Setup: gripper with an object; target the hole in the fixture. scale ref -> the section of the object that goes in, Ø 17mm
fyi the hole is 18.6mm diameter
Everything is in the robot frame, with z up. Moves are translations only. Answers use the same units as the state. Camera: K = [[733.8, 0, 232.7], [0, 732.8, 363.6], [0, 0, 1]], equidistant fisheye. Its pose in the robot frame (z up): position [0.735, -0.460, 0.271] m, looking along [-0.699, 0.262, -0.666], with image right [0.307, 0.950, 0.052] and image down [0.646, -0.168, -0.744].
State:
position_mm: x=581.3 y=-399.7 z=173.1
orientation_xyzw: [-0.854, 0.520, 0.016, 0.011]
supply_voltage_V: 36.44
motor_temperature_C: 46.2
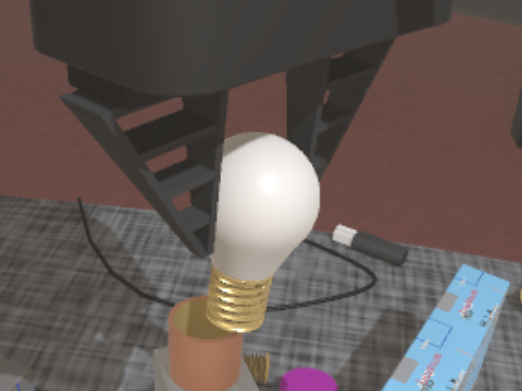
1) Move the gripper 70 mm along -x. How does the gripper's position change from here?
x=-70.0 y=0.0 z=0.0

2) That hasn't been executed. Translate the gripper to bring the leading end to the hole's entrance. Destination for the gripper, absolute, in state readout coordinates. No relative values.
x=578.9 y=-407.1 z=172.0
